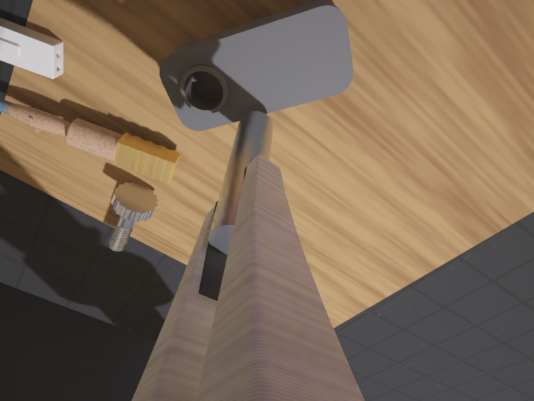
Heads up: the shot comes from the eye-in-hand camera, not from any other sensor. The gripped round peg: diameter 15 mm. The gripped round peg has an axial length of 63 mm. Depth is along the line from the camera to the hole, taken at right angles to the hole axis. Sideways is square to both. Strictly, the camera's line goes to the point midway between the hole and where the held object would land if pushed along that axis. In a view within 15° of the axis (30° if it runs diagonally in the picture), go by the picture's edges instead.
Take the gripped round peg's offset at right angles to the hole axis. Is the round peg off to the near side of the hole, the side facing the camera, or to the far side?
far

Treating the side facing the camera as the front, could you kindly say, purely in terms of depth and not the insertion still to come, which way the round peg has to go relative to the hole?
Toward the front

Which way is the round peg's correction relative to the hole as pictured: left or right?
Left

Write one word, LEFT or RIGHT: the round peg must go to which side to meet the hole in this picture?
LEFT

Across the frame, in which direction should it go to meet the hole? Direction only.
left

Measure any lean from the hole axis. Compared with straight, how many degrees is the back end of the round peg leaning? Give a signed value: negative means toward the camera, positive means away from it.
+7°
